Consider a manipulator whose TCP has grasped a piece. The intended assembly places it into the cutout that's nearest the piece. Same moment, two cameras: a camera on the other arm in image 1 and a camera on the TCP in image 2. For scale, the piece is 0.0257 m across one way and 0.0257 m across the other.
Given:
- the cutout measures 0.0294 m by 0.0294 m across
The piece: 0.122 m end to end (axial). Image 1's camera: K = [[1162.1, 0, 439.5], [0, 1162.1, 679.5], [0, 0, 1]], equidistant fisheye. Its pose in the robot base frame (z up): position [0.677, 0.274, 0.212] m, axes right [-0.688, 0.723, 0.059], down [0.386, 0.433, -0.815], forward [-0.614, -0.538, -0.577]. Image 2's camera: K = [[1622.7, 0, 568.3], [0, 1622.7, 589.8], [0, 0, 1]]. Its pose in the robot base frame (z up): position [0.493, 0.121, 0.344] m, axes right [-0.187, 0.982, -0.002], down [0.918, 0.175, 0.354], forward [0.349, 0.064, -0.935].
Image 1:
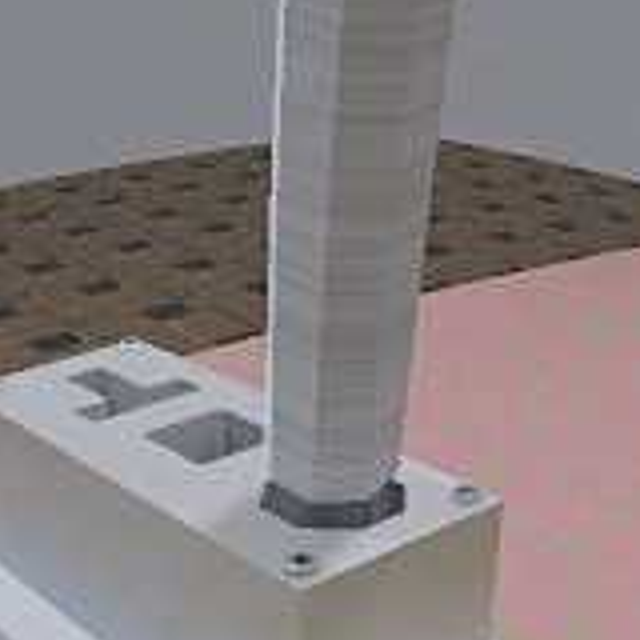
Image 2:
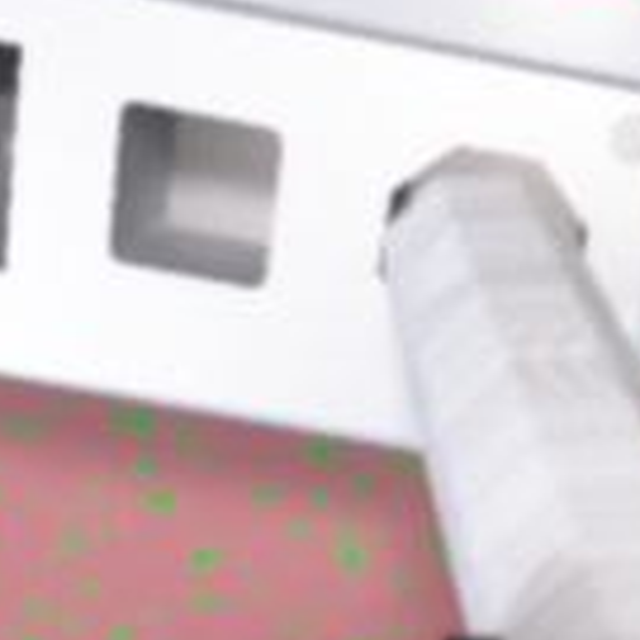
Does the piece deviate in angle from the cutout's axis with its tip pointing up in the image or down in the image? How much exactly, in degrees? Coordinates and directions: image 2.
up, 11°
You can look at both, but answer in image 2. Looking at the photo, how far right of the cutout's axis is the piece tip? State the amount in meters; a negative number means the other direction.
0.000
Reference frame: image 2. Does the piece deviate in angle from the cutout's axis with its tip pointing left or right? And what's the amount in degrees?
left, 11°
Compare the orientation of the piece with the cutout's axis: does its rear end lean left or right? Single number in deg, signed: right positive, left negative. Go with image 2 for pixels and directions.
11
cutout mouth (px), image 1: [333, 496]
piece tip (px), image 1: [331, 458]
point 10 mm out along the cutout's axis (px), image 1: [334, 451]
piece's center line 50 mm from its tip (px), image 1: [345, 243]
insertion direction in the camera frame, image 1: [-0.06, 0.81, 0.58]
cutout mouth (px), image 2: [482, 251]
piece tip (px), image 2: [476, 264]
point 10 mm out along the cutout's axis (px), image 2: [478, 263]
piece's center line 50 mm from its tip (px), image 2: [537, 420]
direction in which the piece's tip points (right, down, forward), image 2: [-0.19, -0.53, 0.83]
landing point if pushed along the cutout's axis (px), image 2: [479, 254]
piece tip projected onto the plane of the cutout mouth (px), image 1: [330, 496]
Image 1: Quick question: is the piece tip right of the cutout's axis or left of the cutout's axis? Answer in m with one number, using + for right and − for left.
-0.001
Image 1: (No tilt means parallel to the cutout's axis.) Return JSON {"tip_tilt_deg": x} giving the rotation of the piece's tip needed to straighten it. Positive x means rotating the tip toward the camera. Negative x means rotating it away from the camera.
{"tip_tilt_deg": 16}
